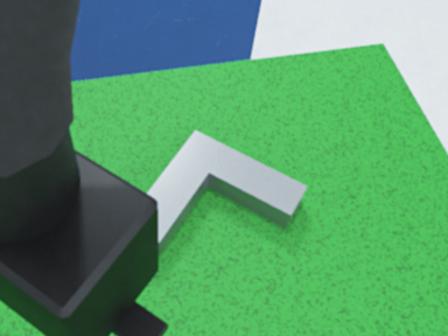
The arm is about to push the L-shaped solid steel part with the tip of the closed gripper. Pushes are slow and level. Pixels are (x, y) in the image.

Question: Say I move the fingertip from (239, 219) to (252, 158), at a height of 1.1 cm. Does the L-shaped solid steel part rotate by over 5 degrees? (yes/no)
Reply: yes
